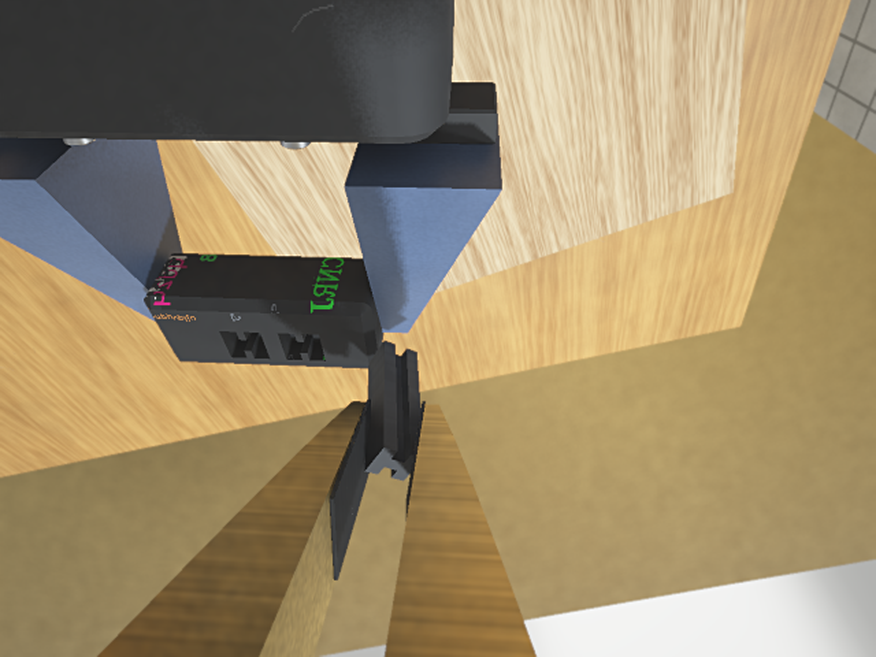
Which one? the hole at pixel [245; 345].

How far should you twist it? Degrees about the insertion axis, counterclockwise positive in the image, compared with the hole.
+30
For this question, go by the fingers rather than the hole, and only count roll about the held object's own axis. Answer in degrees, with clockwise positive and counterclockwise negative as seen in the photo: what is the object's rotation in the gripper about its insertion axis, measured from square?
+30°
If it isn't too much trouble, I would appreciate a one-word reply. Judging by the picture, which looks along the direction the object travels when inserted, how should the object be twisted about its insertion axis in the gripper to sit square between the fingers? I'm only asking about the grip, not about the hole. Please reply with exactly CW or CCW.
CCW
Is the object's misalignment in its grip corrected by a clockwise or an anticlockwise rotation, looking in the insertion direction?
Anticlockwise
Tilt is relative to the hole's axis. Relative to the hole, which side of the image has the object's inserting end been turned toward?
Left
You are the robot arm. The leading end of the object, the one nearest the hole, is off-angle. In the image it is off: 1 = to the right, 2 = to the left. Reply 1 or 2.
2
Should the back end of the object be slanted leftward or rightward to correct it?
It should be slanted leftward.
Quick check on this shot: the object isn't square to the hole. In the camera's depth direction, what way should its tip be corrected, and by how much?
Toward the camera, 8°
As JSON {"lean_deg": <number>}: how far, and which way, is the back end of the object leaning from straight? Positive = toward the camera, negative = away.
{"lean_deg": 8}
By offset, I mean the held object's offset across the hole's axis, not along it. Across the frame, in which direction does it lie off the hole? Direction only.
right
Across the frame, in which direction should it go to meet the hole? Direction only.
left
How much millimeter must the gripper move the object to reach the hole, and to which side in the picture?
31.8 mm to the left
